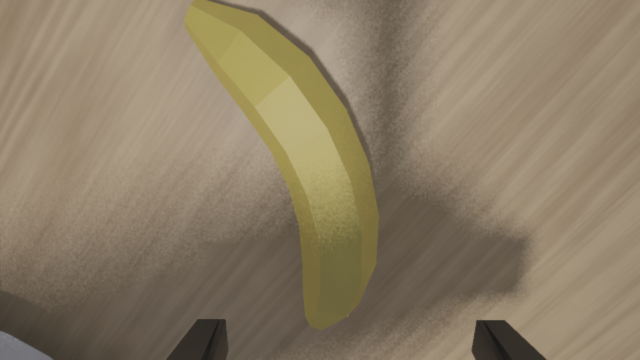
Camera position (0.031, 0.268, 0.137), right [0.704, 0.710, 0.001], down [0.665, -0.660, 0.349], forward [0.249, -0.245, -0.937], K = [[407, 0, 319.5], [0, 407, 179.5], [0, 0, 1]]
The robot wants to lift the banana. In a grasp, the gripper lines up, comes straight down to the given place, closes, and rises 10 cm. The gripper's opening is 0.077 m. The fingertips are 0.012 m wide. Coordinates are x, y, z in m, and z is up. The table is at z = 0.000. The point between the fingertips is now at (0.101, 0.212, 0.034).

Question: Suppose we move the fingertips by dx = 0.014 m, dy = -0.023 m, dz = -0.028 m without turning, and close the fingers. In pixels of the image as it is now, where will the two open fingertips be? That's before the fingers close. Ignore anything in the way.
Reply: (231, 338) and (423, 339)

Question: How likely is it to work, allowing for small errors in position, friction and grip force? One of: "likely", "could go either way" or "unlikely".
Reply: unlikely
